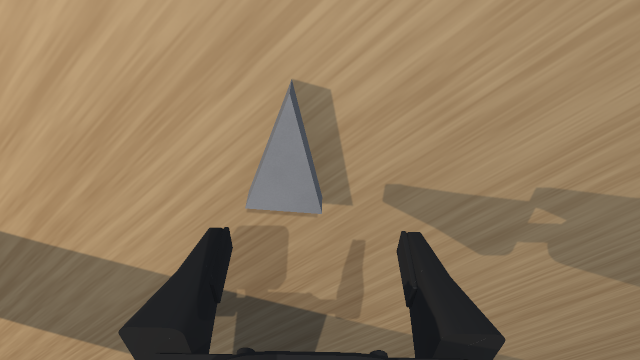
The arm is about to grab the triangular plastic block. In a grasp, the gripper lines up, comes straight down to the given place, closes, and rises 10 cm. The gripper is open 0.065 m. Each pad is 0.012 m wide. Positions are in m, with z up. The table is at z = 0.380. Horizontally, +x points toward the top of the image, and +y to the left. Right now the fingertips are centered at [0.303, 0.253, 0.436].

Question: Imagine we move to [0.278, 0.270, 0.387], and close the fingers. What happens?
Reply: It's held firmly, and lifts cleanly.
